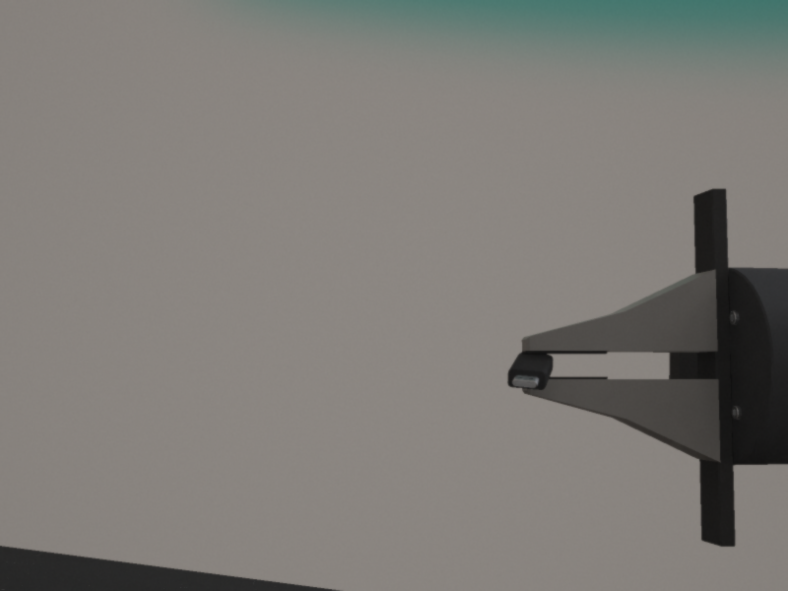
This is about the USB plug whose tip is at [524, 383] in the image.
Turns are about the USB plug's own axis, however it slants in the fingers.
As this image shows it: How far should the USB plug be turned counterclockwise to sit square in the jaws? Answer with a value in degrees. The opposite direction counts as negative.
5
